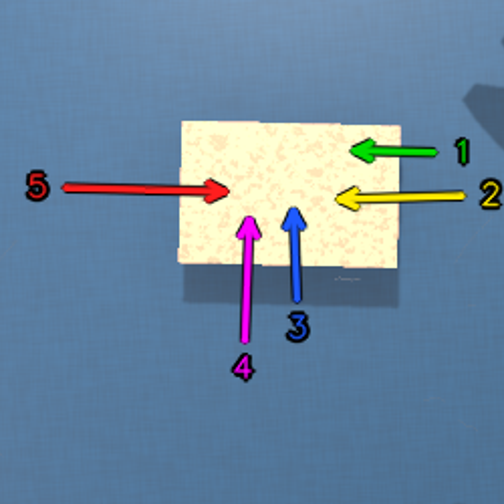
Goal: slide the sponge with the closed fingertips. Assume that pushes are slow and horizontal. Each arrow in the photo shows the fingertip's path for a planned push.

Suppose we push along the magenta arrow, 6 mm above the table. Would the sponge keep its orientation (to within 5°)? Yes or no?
No
